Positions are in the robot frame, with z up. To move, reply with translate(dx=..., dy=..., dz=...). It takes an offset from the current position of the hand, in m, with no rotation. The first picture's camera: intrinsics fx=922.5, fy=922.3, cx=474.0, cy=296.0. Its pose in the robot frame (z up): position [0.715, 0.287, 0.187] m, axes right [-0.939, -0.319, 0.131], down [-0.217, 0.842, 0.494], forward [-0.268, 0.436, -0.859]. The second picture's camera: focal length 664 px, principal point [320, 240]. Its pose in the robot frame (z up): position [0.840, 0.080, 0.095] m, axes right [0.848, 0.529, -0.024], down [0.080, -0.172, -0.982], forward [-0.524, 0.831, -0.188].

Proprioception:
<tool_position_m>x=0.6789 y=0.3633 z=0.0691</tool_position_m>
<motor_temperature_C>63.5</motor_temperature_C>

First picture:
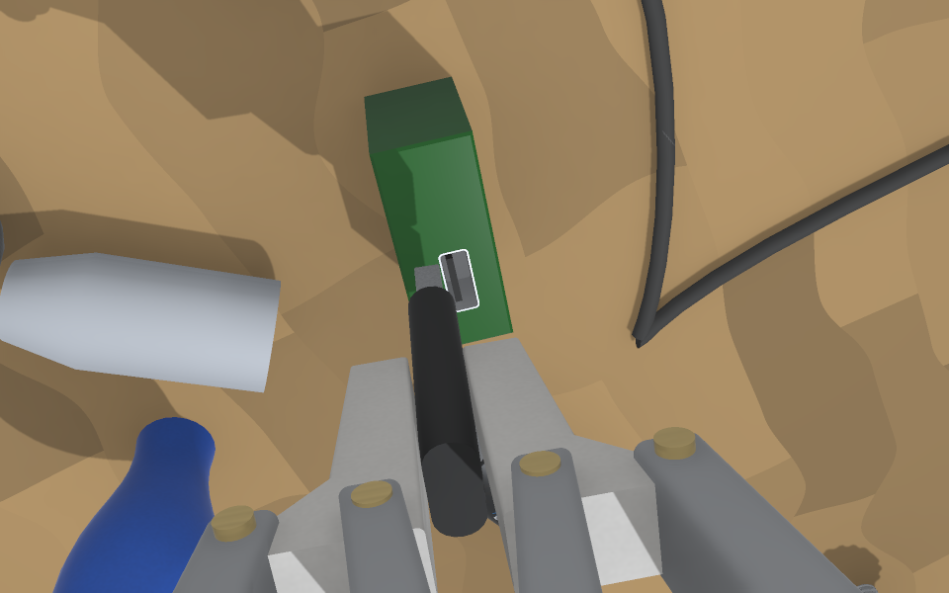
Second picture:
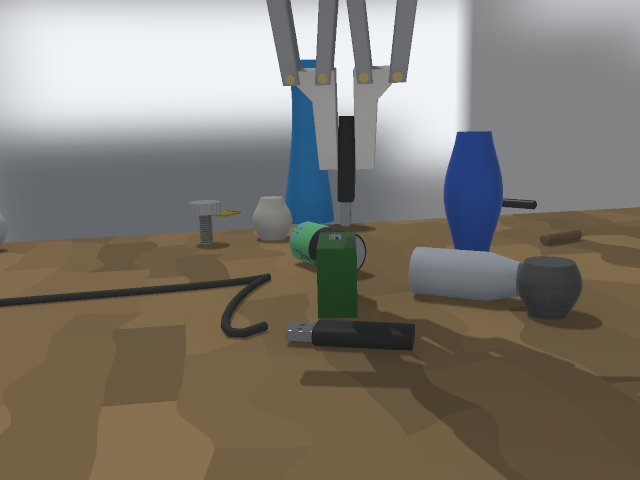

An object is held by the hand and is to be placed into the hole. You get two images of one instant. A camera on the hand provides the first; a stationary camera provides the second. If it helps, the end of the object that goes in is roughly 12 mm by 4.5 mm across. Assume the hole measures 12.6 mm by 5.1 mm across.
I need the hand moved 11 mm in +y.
translate(dx=0.0000, dy=0.0110, dz=0.0000)

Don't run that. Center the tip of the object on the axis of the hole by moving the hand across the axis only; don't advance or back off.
translate(dx=-0.0062, dy=-0.0004, dz=0.0000)
